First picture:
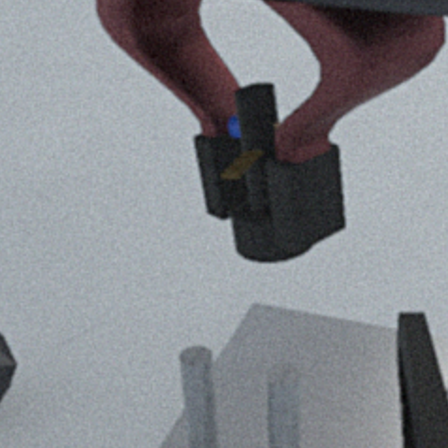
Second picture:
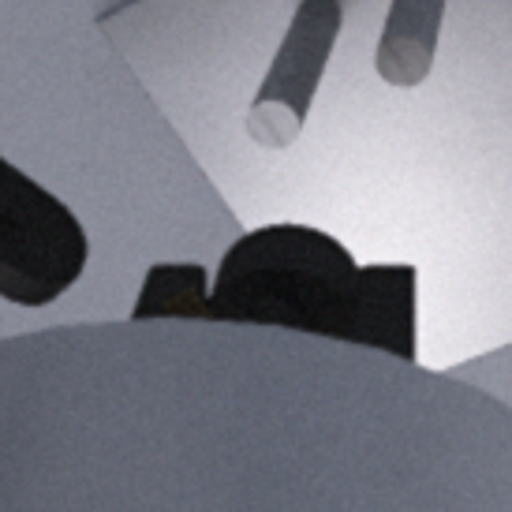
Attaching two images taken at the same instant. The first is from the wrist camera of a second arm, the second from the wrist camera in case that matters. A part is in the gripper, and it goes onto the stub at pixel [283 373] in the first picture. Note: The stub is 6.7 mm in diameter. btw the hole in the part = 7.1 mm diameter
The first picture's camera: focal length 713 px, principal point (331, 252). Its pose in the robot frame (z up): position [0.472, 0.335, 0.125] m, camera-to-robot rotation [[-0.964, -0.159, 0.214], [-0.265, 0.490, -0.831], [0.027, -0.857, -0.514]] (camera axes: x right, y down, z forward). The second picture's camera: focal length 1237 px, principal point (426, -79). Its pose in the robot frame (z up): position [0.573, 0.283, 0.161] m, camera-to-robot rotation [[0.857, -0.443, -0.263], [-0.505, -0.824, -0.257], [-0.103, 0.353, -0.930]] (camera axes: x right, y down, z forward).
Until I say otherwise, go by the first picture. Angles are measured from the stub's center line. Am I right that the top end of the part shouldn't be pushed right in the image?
No
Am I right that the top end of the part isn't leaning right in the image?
Yes
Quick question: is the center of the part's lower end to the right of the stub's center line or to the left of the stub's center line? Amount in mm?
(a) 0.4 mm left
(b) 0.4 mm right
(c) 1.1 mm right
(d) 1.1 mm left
d
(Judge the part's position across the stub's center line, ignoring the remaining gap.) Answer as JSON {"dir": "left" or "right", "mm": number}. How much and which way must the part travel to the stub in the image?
{"dir": "right", "mm": 1.1}
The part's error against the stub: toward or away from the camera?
Away
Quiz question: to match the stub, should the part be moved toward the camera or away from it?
Toward it
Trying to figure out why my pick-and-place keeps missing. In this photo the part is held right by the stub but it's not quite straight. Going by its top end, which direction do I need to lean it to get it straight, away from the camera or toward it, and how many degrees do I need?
Toward the camera, 2°
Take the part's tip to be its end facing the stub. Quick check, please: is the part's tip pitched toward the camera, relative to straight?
Yes
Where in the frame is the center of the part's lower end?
(276, 244)
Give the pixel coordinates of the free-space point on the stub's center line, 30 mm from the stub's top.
(282, 239)
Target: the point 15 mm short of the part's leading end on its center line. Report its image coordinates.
(265, 169)
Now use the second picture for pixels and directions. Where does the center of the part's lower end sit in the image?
(289, 286)
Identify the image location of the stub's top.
(272, 125)
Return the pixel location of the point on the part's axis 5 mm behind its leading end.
(284, 315)
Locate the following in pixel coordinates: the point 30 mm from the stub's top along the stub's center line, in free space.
(205, 280)
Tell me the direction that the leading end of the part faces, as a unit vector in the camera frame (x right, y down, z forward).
[0.00, -0.30, 0.95]
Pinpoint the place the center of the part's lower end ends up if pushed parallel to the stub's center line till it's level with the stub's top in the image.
(331, 160)
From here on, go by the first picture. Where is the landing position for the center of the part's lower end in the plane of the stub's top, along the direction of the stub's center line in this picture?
(277, 347)
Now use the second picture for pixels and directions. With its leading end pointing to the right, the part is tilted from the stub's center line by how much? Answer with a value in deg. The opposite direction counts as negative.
-4
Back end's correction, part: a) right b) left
b
